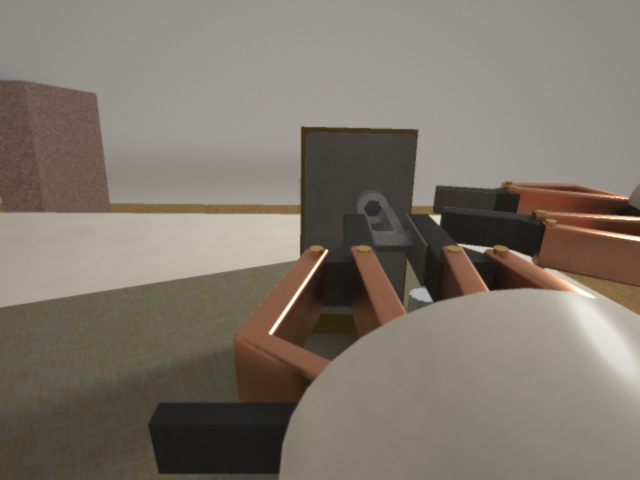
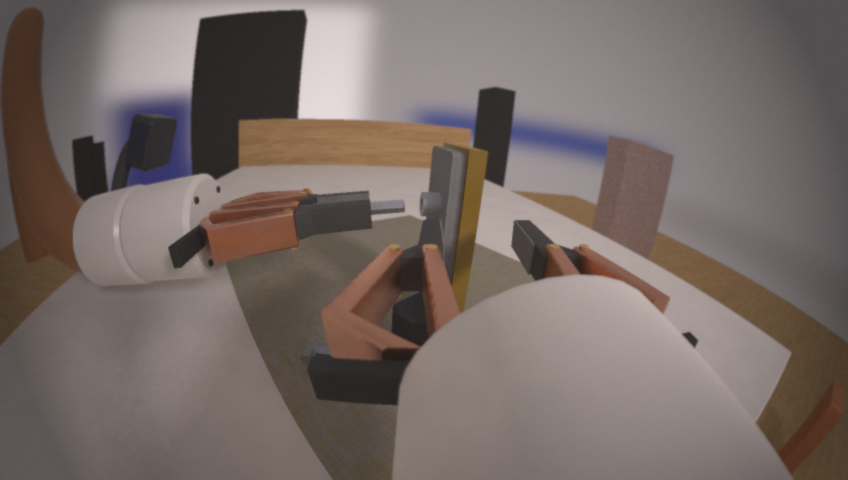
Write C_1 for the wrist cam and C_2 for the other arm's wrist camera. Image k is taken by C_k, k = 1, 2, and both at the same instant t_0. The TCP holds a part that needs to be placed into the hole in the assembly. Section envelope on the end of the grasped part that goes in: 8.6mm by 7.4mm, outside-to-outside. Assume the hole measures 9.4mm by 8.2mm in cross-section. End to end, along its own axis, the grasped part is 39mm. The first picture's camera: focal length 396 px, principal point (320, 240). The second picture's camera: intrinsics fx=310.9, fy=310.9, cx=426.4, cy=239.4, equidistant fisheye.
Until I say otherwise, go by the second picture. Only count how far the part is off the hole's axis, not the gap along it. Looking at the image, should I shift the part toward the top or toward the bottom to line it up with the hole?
Shift it toward the top of the image.
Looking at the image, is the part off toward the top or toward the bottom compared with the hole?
It's off toward the bottom of the image.
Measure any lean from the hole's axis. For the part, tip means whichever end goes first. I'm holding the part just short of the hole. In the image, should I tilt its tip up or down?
Down
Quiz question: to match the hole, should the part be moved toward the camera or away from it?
Away from it
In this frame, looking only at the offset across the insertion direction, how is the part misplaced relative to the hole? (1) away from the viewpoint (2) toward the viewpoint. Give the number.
2
